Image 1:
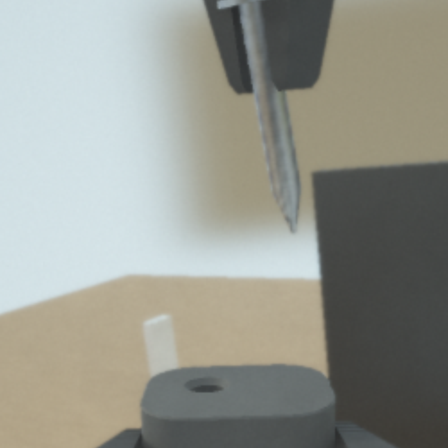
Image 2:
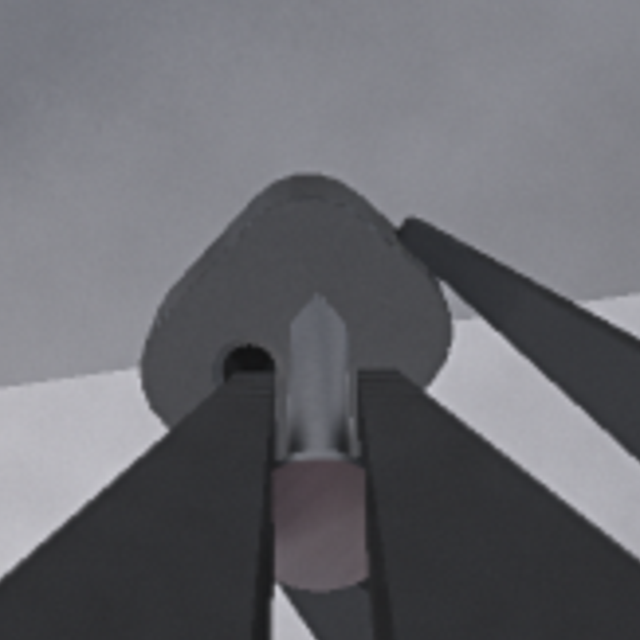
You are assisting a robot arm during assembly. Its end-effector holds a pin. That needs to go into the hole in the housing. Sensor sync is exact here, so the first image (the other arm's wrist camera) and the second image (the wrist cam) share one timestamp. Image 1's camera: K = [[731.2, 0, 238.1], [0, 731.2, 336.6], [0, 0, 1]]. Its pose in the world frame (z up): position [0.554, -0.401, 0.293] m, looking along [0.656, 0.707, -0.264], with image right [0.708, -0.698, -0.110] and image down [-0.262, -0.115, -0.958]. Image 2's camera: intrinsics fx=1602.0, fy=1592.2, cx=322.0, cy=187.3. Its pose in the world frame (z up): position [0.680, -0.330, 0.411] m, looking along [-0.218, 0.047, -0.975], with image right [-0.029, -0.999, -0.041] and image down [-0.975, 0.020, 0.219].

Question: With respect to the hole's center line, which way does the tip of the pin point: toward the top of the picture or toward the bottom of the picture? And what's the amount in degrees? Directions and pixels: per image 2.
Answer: Up, 13°
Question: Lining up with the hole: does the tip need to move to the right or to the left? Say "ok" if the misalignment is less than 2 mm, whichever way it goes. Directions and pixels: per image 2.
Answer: Left
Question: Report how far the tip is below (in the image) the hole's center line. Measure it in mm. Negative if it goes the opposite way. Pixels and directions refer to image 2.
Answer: -13
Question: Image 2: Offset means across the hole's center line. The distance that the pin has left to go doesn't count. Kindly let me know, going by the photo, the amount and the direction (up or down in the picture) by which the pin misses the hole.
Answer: Up, 13 mm
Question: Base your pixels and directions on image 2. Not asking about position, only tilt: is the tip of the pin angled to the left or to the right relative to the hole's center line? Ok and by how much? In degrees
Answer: 0°
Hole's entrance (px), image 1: (207, 384)
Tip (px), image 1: (293, 233)
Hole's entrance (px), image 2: (248, 373)
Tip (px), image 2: (317, 296)
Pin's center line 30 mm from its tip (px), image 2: (319, 483)
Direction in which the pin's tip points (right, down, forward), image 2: [-0.01, -0.37, 0.93]
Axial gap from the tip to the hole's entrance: 24 mm
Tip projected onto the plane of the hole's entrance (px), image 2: (315, 244)
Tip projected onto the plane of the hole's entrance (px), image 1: (294, 374)
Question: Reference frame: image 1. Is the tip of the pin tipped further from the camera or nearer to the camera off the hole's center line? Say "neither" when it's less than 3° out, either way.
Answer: Further
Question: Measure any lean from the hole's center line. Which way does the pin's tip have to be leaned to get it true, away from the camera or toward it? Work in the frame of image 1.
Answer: Toward
